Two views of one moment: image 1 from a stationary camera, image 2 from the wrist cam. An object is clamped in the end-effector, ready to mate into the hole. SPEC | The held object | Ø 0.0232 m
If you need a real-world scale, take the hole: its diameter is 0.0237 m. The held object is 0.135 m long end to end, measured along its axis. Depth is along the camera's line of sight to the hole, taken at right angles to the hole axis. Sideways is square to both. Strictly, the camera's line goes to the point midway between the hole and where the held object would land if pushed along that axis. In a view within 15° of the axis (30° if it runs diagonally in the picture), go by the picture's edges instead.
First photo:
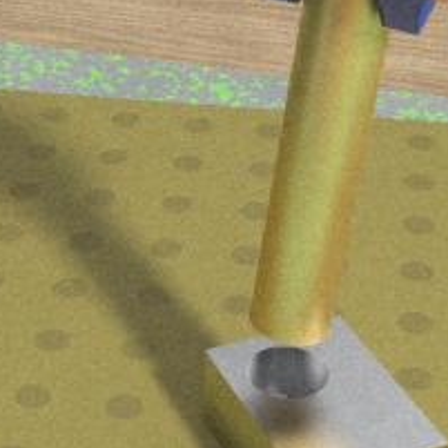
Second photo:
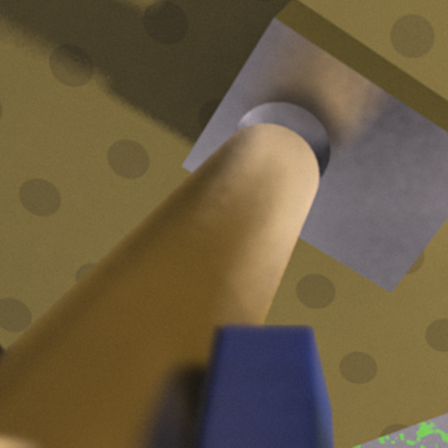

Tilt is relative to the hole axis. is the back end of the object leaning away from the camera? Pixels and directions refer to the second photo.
no
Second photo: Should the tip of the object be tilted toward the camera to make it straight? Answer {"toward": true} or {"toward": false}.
{"toward": true}
